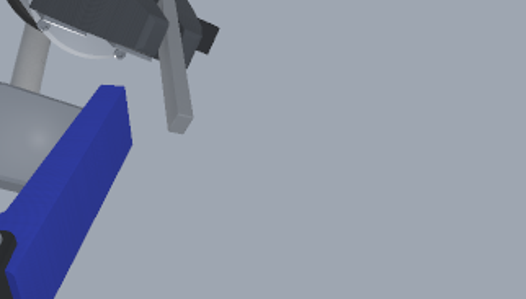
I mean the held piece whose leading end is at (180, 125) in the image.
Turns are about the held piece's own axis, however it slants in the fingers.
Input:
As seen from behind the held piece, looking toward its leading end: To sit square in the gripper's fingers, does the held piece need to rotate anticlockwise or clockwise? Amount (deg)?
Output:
anticlockwise, 7.8°
